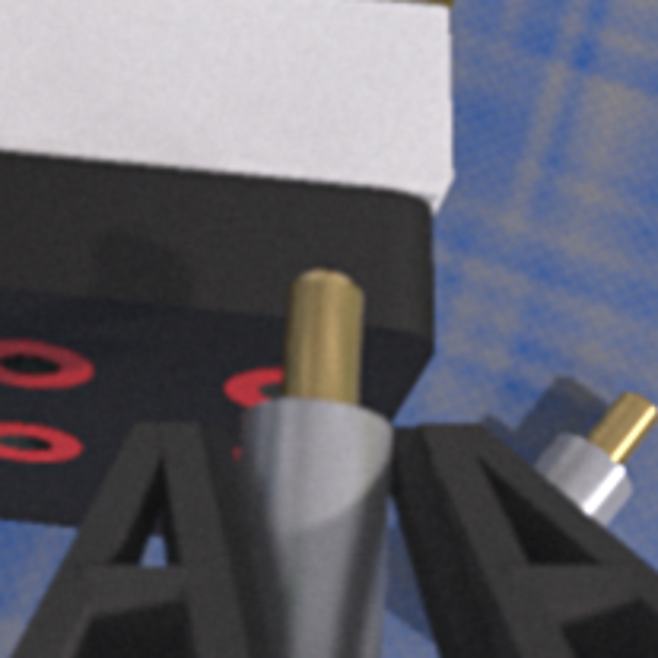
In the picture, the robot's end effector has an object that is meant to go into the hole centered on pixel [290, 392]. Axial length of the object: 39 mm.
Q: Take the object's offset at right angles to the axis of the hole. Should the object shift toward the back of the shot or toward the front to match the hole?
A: Toward the back
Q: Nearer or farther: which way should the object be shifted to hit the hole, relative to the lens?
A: Farther
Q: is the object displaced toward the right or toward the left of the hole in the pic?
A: toward the right
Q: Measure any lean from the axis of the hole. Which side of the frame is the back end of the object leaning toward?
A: Left
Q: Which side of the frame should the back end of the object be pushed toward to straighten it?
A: Right
